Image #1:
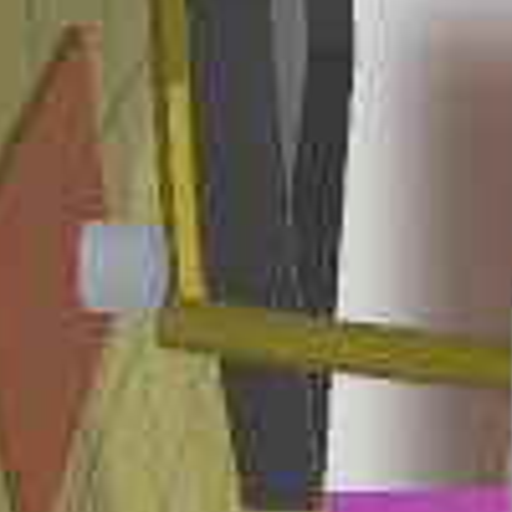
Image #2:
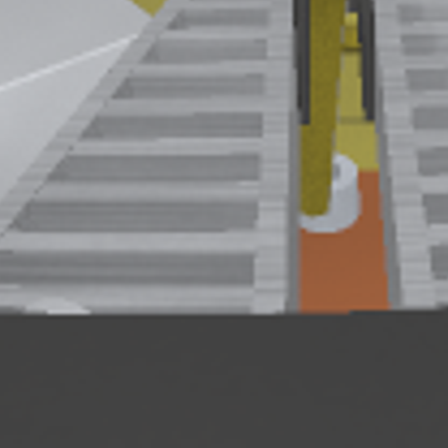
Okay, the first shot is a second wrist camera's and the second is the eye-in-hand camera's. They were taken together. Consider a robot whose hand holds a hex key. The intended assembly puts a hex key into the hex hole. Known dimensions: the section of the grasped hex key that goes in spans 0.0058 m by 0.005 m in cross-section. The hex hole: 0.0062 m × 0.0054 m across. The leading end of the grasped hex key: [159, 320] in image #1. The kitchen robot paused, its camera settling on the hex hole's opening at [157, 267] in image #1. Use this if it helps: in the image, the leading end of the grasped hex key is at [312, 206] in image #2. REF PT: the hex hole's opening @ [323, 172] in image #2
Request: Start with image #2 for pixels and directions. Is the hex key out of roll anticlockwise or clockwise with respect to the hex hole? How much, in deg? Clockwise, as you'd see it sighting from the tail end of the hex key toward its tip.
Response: Hard to tell from this view: probably between 33° clockwise and 3° anticlockwise. I'd look again from closer, or from another side.

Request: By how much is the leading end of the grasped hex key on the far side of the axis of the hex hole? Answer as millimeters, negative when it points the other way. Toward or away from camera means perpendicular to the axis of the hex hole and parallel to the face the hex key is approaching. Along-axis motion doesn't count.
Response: -11.3

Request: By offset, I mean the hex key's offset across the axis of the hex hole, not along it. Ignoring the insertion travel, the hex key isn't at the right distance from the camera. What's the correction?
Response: Move it farther from the camera.
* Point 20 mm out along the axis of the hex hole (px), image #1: [335, 270]
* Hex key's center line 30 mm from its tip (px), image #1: [445, 359]
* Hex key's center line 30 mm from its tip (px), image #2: [324, 36]
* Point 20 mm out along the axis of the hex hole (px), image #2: [315, 62]
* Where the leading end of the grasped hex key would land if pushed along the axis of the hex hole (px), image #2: [313, 218]
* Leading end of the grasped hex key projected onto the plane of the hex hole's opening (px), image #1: [139, 320]
